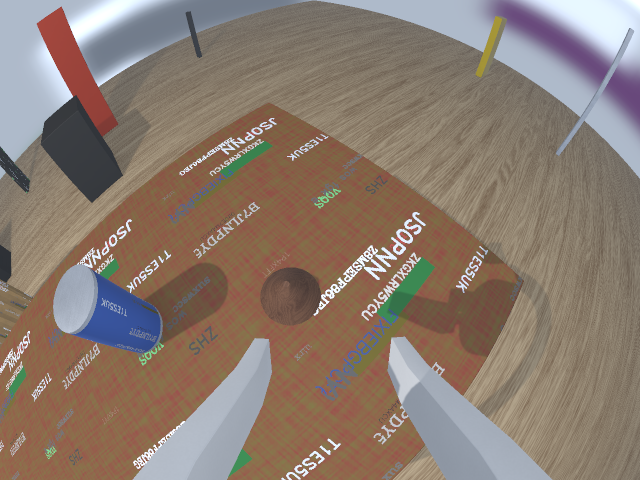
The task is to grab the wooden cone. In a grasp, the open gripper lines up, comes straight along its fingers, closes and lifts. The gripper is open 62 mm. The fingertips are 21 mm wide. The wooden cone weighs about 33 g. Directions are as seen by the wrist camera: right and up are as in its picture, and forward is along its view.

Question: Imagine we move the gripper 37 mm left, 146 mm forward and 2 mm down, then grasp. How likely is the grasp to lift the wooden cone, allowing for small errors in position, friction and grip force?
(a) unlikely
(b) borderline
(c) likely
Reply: a
